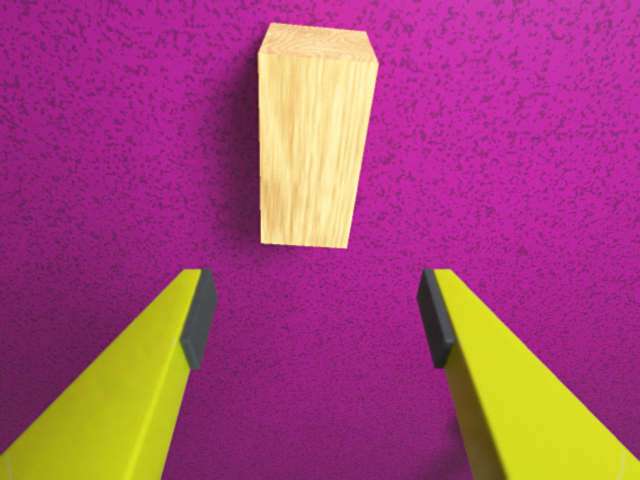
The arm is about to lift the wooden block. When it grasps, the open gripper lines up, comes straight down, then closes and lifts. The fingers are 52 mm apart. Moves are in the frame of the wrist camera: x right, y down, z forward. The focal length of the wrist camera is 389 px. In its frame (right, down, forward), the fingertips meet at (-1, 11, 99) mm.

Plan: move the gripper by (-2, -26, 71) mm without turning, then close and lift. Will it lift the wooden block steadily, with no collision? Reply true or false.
true

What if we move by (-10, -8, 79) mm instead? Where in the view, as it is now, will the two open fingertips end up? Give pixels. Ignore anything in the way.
(240, 245) and (353, 245)

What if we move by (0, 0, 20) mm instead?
(232, 275) and (402, 275)

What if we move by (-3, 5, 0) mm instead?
(204, 302) and (407, 302)

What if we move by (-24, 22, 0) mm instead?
(120, 368) and (324, 367)
